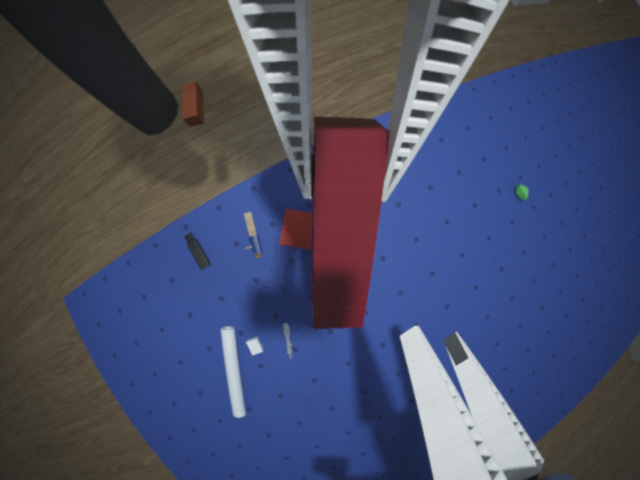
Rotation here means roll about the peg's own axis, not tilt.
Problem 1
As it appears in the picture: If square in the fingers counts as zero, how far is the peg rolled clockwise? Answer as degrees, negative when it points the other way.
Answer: -4
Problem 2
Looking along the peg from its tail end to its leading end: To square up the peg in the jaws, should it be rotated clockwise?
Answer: yes
